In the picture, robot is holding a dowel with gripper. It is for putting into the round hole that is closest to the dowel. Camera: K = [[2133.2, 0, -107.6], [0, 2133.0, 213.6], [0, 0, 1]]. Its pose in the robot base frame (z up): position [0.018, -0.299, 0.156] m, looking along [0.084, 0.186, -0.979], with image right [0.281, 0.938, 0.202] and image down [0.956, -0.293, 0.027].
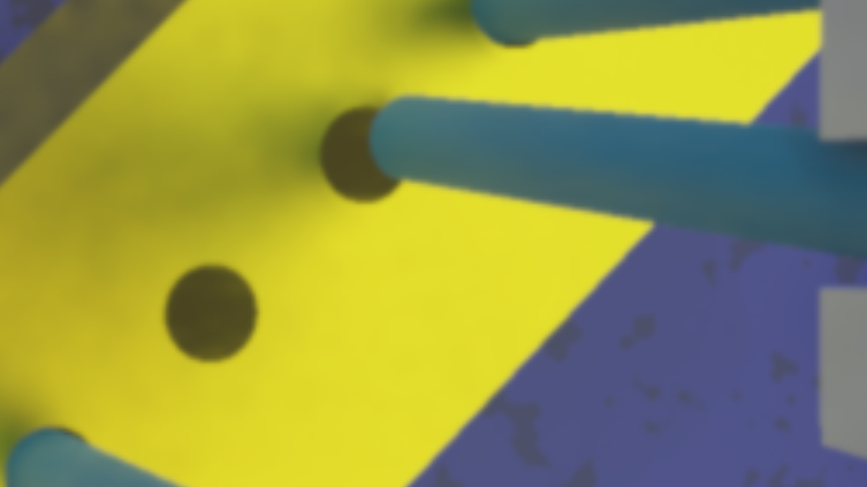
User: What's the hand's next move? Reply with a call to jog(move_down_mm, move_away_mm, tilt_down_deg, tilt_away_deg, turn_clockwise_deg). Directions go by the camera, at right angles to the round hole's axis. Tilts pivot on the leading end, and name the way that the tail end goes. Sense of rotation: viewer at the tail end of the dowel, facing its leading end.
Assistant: jog(1.0, -2.1, -4, -1, 0)
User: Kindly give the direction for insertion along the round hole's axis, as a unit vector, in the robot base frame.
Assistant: [0.00, 0.00, -1.00]
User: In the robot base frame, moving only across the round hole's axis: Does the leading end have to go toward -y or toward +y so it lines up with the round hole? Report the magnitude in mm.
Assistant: 2 mm -y
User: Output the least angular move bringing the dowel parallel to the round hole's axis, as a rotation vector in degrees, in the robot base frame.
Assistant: [0, -4, 0]
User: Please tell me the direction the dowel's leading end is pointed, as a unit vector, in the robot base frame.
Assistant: [-0.07, 0.00, -1.00]
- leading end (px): (410, 138)
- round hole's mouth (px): (365, 154)
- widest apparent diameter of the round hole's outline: 98 px
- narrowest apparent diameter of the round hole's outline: 91 px
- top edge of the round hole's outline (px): (365, 105)
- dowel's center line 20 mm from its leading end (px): (588, 160)
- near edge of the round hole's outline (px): (319, 155)
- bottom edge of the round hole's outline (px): (365, 203)
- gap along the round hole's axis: 2 mm
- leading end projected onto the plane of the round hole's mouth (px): (397, 138)
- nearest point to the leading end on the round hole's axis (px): (378, 154)
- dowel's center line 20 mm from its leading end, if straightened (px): (582, 135)
